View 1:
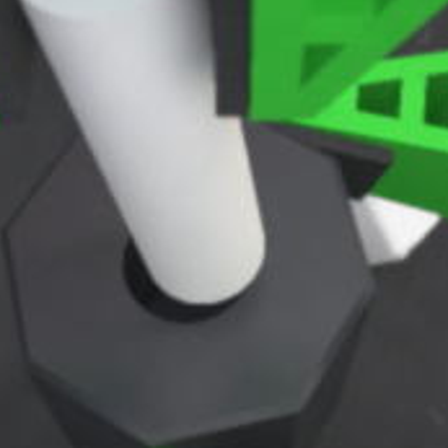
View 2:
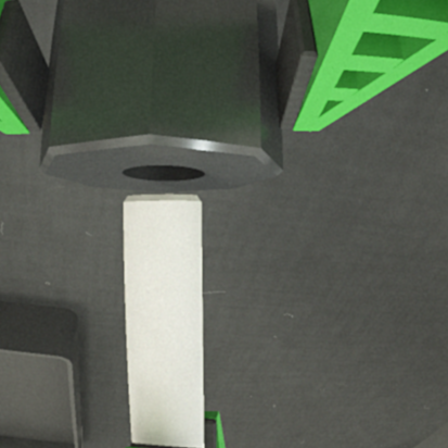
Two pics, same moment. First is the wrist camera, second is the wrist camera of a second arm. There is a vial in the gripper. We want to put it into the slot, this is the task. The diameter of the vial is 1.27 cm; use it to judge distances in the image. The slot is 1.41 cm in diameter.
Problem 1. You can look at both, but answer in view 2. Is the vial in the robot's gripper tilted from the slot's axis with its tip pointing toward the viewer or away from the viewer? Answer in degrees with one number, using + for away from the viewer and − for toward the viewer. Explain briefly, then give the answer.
Tip at (162, 196)
30 mm back along its center line: (165, 373)
If it were straight, that would be at (160, 379)
The difference has a component of 4.2 px away from the viewer
At about 1.39 px/mm, that's 4.2 / 1.39 = 3.0 mm
Its tail end leans asin(3.0 / 30) = 6° that way, so its tip points toward the viewer
=> -6

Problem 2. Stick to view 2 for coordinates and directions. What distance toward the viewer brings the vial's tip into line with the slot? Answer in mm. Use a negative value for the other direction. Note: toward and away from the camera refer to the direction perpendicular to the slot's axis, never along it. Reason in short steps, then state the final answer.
View 2: tip at (162, 196), slot at (163, 173)
View 1: tip at (205, 250), slot at (186, 262)
Let g be the gap along the axis, d the offset away from view 2's camera, and s the offset to the right in view 2
s ≈ -0.2 mm
In view 2 it looks 3.6 mm out along the axis: 0.98 g + 0.19 d = 3.6
In view 1 it looks 2.2 mm across the axis (right is positive): -0.95 d - 0.33 s = 2.2
Solving: g = 4.1 mm, d = -2.2 mm
=> -2.2

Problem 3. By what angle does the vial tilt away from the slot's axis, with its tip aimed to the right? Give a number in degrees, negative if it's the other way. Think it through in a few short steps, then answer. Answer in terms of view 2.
Tip at (162, 196)
30 mm back along its center line: (165, 373)
If it were straight, that would be at (160, 379)
The difference has a component of 4.8 px to the right
At about 6.0 px/mm, that's 4.8 / 6.0 = 0.8 mm
Its tail end leans asin(0.8 / 30) = 2° that way, so its tip points to the left
=> -2
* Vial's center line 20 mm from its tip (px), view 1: (176, 164)
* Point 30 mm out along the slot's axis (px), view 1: (171, 128)
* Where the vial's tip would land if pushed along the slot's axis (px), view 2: (162, 171)
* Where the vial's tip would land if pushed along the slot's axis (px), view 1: (206, 265)
